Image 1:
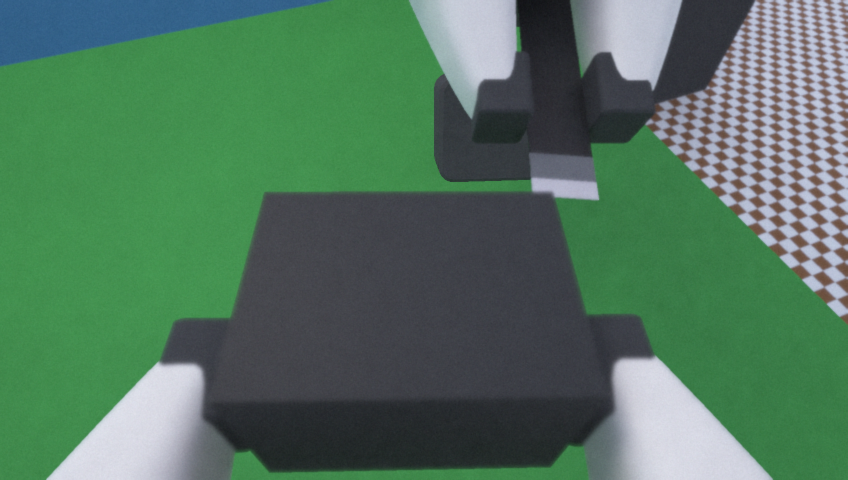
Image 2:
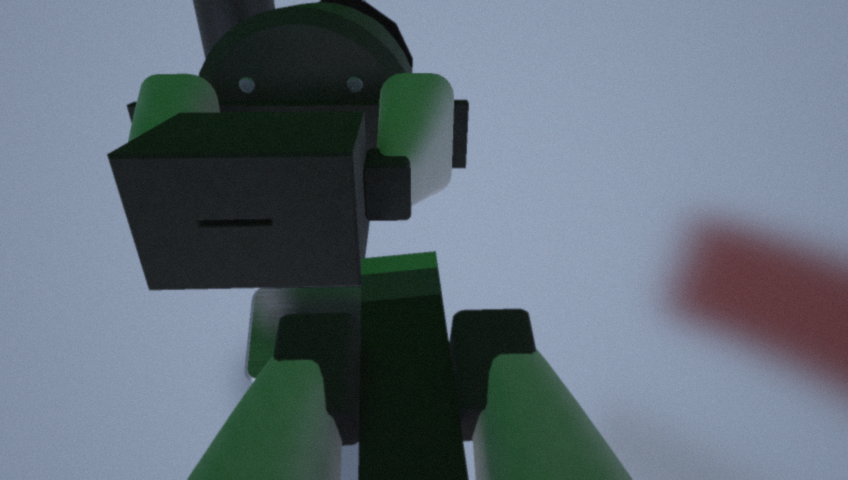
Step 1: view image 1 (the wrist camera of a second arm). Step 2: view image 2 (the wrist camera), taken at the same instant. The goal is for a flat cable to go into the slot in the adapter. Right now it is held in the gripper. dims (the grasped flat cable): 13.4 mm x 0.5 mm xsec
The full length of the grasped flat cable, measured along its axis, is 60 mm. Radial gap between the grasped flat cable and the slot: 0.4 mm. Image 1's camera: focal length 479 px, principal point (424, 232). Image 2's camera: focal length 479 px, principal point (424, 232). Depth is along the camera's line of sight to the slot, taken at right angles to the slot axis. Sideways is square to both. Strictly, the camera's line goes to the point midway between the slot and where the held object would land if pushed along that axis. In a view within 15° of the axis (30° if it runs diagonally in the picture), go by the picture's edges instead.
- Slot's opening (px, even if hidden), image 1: (402, 250)
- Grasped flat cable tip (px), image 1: (565, 198)
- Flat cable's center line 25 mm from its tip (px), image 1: (554, 98)
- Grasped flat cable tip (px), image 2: (398, 255)
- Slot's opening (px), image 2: (235, 222)
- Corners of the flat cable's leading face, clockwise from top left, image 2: (361, 258), (435, 251), (435, 253), (362, 260)
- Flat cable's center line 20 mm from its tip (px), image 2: (405, 350)
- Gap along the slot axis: 12.0 mm
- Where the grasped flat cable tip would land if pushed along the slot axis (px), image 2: (399, 225)
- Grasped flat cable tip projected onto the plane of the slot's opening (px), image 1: (579, 245)
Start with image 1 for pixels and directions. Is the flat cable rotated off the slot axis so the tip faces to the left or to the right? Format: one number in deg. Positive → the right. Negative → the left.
-6
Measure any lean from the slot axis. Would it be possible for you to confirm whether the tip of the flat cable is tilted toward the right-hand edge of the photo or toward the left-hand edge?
It is tilted toward the left-hand edge.
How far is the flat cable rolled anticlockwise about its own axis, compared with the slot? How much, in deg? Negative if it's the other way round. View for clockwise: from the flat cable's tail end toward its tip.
4
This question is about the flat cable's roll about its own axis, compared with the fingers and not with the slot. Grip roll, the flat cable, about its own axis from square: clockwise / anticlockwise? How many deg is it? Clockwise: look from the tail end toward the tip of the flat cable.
4° anticlockwise
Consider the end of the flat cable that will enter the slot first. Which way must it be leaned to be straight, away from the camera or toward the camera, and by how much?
Toward the camera, 15°
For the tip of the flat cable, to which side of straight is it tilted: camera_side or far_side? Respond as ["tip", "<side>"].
["tip", "far_side"]
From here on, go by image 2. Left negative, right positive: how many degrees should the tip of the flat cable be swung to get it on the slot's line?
8°
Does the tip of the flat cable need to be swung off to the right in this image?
Yes.
